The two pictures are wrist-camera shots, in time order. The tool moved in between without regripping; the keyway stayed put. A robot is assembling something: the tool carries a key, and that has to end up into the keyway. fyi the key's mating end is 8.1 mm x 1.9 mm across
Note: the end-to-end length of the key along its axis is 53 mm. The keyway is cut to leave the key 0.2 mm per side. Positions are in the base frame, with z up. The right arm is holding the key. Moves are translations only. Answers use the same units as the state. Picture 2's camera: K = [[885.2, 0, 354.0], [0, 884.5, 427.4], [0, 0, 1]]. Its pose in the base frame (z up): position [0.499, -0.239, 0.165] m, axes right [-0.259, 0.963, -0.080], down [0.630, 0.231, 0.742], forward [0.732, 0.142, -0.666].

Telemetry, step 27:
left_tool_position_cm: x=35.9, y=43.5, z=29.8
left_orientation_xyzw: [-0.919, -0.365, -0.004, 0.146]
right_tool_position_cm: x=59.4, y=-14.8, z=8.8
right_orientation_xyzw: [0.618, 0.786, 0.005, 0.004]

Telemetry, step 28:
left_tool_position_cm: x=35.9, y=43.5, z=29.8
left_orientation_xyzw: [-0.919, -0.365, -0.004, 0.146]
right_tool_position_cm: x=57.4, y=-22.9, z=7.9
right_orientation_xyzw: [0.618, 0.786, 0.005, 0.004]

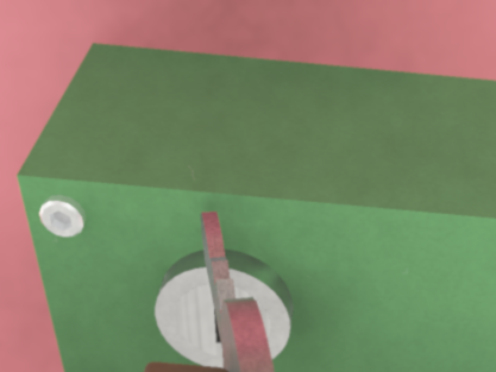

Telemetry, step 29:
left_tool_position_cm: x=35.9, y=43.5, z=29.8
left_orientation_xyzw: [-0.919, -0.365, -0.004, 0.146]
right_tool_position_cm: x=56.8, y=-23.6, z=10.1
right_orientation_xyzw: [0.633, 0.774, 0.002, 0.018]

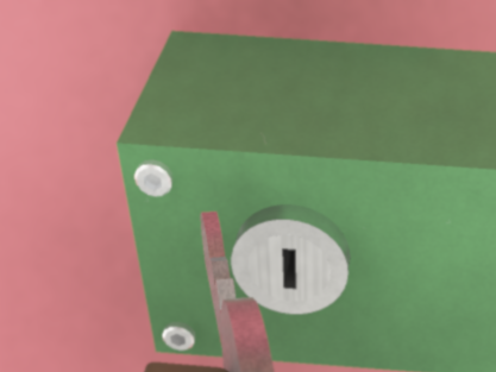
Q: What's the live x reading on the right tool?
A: 56.8
